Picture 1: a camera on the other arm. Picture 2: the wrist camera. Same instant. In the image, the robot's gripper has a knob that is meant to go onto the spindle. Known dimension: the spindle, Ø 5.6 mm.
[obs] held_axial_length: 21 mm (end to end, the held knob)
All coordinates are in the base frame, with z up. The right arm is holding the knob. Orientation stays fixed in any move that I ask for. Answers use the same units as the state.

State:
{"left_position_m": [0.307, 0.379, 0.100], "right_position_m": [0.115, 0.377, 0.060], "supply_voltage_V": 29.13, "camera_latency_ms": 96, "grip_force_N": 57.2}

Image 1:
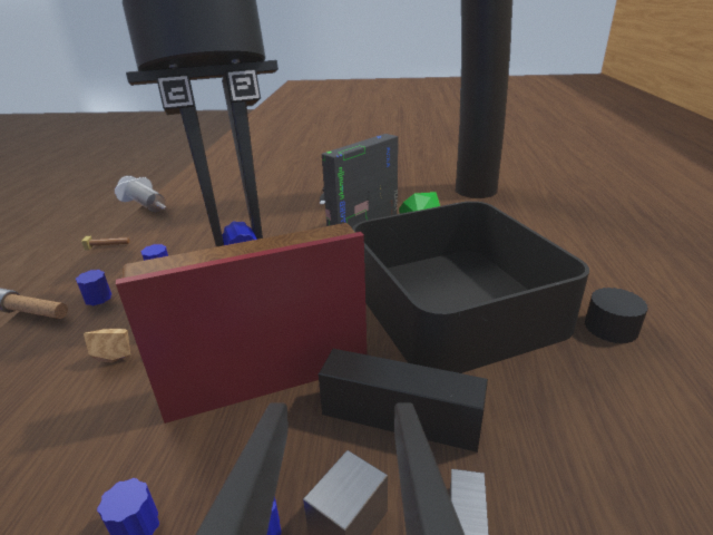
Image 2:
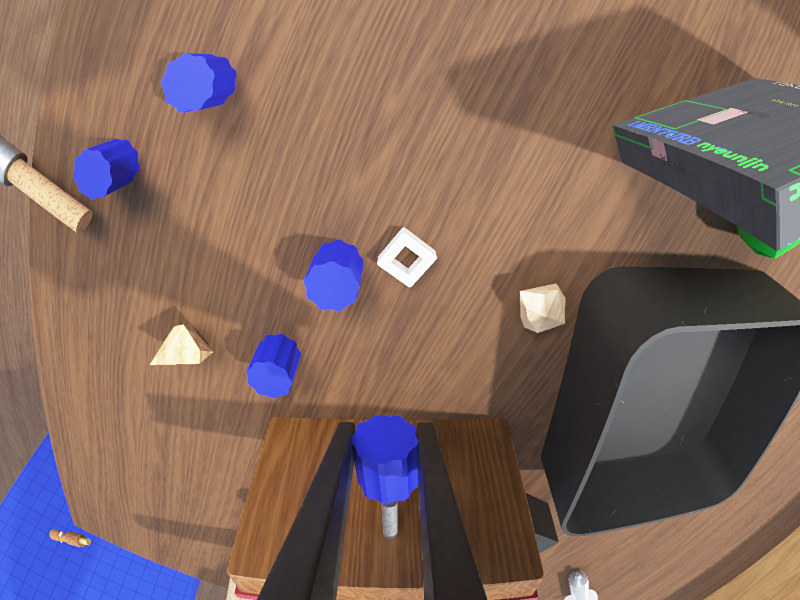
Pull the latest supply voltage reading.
29.13 V
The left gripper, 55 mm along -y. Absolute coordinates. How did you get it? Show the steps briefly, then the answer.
Now at [0.307, 0.379, 0.100]
Move by [0.000, -0.055, 0.000]
x: 0.307 + 0.000 = 0.307
y: 0.379 - 0.055 = 0.324
z: 0.100 + 0.000 = 0.100
=> [0.307, 0.324, 0.100]
